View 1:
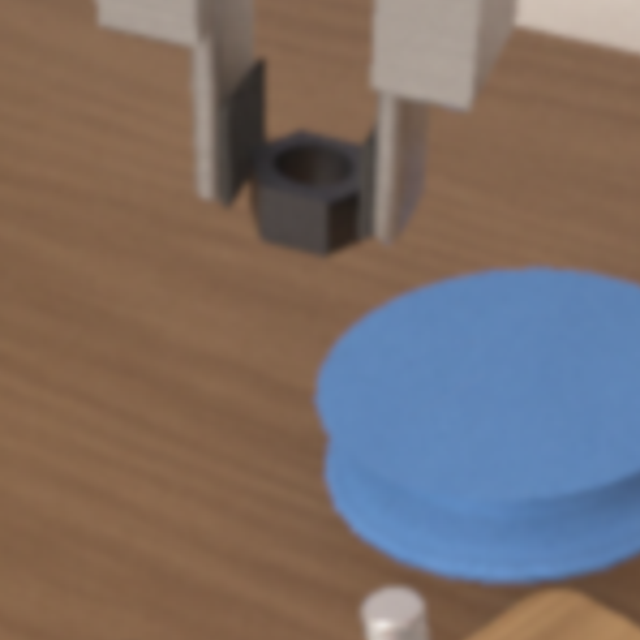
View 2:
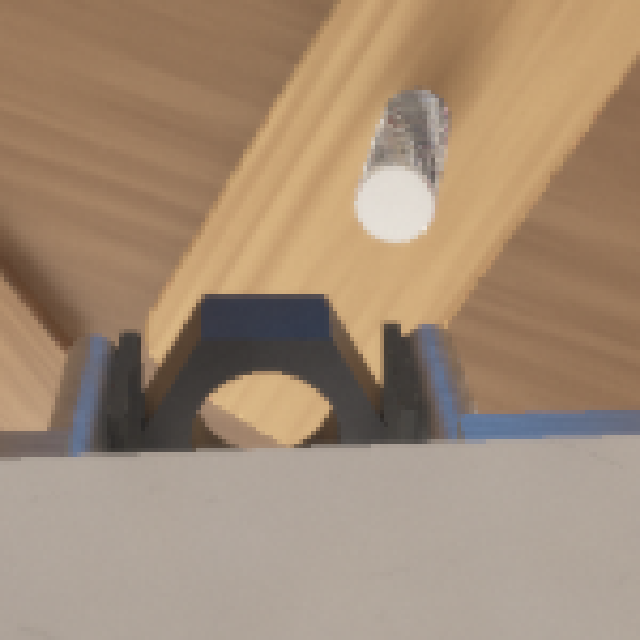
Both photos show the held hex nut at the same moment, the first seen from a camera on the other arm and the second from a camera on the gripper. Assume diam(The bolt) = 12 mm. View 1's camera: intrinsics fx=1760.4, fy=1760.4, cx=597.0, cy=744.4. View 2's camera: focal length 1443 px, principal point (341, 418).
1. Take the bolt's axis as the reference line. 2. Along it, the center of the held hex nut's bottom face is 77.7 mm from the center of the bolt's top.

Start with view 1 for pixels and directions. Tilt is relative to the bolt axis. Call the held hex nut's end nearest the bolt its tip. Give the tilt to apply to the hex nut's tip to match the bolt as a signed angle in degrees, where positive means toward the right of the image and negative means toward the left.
+9°

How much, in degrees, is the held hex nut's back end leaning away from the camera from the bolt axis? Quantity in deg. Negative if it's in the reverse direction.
-4

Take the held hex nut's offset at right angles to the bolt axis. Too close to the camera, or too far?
Too far.

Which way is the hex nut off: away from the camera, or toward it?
away

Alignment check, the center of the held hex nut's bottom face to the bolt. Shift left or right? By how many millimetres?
Right, 3 mm

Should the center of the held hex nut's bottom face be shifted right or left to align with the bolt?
Right
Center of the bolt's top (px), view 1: (392, 606)
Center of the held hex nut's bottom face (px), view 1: (312, 220)
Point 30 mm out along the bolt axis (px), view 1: (373, 481)
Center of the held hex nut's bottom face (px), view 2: (263, 389)
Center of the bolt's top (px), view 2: (394, 204)
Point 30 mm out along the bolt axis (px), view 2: (375, 280)
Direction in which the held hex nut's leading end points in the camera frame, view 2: [-0.06, -0.45, 0.89]
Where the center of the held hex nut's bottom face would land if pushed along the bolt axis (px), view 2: (351, 155)
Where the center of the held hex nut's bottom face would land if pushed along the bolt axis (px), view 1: (372, 579)
